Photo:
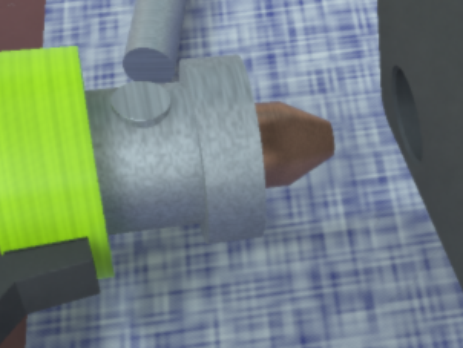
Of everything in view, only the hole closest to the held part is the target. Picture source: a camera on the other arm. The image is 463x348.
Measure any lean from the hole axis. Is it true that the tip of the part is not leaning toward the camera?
Yes
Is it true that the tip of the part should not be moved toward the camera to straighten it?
No
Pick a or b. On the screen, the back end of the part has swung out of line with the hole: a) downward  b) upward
b
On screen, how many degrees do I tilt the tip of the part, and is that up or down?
7°, up
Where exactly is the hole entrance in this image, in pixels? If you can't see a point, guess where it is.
[406, 115]
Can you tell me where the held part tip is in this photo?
[330, 138]
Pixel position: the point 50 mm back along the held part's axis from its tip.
[138, 159]
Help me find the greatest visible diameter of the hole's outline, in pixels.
94 px
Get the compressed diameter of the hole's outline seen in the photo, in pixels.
20 px
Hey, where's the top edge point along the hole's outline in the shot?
[395, 69]
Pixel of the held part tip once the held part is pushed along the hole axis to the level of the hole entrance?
[408, 119]
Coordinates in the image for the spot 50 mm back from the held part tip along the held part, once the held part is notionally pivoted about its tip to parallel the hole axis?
[143, 183]
